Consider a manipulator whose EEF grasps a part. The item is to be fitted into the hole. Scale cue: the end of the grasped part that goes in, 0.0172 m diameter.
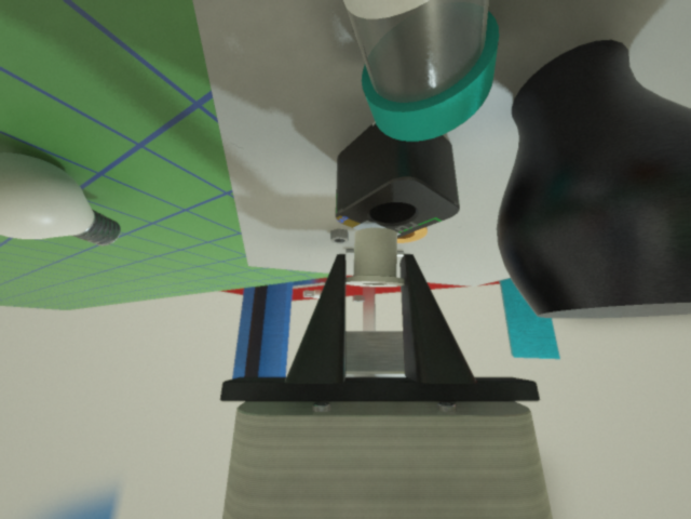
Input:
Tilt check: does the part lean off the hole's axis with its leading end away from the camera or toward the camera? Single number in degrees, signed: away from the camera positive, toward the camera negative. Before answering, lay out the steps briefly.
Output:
If it were straight, the part would be seen about 66° from end-on
It's seen about 74° from end-on
Its rear end leans 74 - 66 = 8° away from the camera, so its leading end points toward the camera
=> -8
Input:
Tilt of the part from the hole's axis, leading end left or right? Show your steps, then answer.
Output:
Leading end at (375, 234)
20 mm back along its center line: (374, 283)
If it were straight, that would be at (376, 282)
The difference has a component of 2.3 px left
At about 2.57 px/mm, that's 2.3 / 2.57 = 0.9 mm
Its rear end leans asin(0.9 / 20) = 3° that way, so its leading end points right
=> Right
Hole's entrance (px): (392, 215)
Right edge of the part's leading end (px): (397, 234)
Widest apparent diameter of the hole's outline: 46 px
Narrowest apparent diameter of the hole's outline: 22 px
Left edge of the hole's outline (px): (369, 216)
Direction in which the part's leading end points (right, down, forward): [0.03, -0.99, 0.15]
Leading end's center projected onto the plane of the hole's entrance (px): (375, 218)
